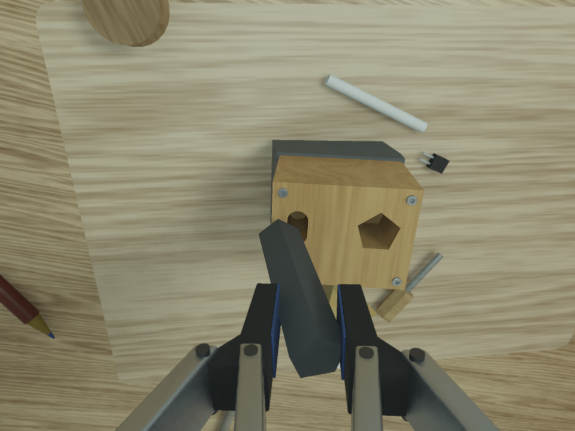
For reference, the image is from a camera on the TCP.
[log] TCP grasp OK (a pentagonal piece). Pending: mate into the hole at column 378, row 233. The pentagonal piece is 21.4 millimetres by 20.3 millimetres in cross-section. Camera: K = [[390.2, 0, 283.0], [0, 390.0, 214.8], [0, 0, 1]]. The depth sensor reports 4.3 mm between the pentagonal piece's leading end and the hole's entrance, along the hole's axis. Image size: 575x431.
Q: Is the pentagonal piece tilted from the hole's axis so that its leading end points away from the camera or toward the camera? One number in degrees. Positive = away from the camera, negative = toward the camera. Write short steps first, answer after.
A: If it were straight, the pentagonal piece would be seen about 27° from end-on
It's seen about 35° from end-on
Its rear end leans 35 - 27 = 8° away from the camera, so its leading end points toward the camera
So: -8

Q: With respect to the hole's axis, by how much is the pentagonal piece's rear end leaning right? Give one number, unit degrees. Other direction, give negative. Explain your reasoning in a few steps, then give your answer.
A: Leading end at (278, 236)
50 mm back along its center line: (299, 301)
If it were straight, that would be at (270, 291)
The difference has a component of 27.0 px right
At about 2.37 px/mm, that's 27.0 / 2.37 = 11.4 mm
Its rear end leans asin(11.4 / 50) = 13° that way, so its leading end points left
So: 13

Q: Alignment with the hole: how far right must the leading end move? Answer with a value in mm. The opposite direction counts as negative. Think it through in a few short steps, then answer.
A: Leading end at (278, 236), hole at (378, 233)
Gap along the axis ≈ 4.3 mm
Pushed straight in, it lands at (279, 233)
Its miss has a component of 98.3 px left
Scale that way ≈ 1.88 px/mm
Offset = 98.3 / 1.88 = 52.3 mm
So: 52.3
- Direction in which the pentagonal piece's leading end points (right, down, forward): [-0.19, -0.50, 0.84]
